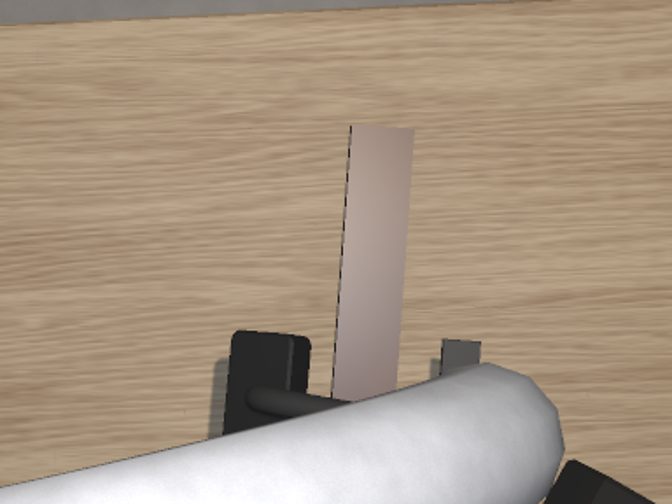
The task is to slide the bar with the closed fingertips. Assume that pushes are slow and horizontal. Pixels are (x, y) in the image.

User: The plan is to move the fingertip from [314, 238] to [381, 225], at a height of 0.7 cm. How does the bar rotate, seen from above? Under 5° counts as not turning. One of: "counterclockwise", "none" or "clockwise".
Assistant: clockwise
